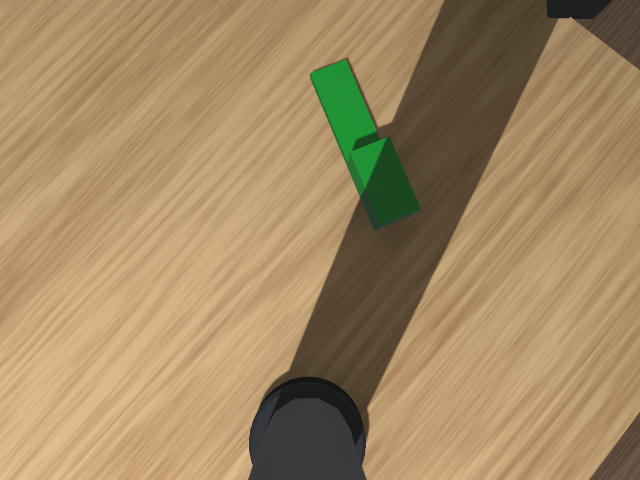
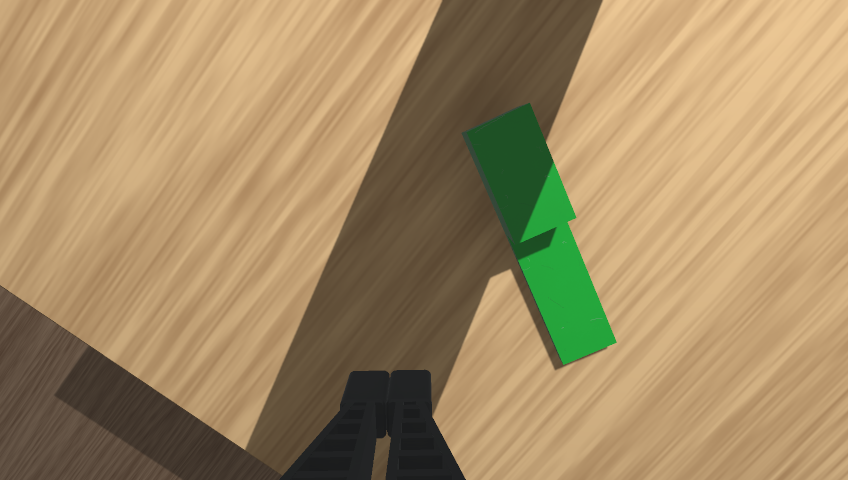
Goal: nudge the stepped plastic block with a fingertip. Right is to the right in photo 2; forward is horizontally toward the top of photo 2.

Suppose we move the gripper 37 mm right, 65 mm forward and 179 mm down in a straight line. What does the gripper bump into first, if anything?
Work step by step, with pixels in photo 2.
Path of the gripper's tip: [390, 387] to [473, 133]
Height above the table: 172 mm to -8 mm
After 148 mm, a finger hits the stepped plastic block at [483, 157].
Answer: The stepped plastic block
